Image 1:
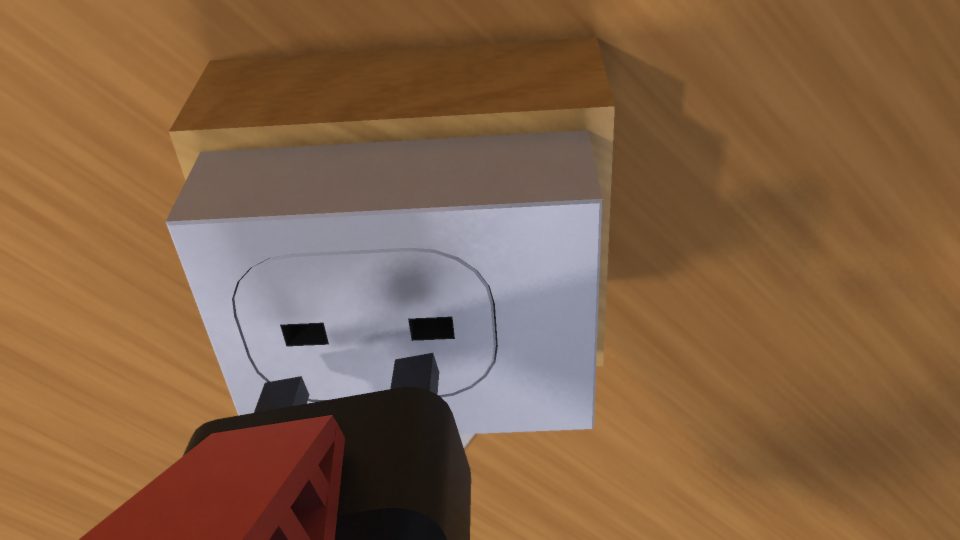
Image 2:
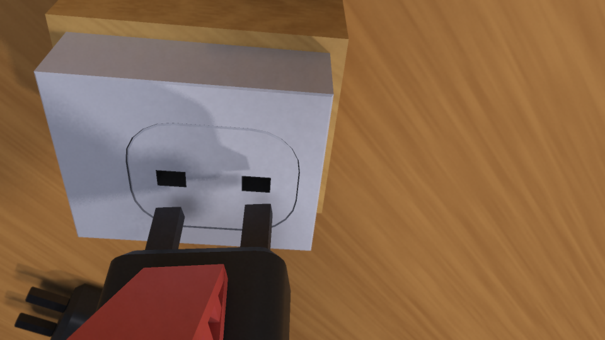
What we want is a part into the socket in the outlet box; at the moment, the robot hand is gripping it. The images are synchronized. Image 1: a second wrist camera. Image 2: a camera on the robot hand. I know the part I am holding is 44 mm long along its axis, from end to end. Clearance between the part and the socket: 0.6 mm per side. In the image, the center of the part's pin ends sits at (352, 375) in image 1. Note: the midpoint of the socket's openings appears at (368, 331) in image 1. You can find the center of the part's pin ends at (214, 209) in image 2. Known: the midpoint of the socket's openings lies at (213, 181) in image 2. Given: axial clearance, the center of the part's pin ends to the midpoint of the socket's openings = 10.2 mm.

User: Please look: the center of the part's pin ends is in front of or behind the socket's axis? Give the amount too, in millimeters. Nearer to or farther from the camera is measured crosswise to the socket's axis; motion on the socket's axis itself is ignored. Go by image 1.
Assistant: 0.3 mm behind
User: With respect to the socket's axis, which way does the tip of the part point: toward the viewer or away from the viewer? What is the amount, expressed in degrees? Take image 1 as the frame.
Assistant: 8° away
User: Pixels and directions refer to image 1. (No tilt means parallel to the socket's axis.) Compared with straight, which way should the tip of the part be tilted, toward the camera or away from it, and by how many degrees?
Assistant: Toward the camera, 8°
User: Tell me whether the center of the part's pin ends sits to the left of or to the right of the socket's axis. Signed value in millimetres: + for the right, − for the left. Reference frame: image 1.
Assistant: -1.5
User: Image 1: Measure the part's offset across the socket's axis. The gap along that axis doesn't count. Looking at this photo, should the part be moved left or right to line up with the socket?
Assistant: It should be moved right.
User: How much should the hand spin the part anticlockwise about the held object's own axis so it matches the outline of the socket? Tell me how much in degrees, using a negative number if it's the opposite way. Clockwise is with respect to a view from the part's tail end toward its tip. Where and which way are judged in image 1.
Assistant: -9
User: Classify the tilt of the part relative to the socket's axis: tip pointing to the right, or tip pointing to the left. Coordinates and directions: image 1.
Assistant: right
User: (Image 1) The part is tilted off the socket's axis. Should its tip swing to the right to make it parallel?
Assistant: no
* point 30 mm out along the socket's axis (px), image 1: (346, 475)
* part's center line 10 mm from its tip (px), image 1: (342, 416)
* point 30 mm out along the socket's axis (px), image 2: (195, 271)
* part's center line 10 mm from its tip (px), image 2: (209, 243)
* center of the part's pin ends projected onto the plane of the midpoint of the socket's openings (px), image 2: (219, 182)
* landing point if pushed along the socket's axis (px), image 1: (359, 331)
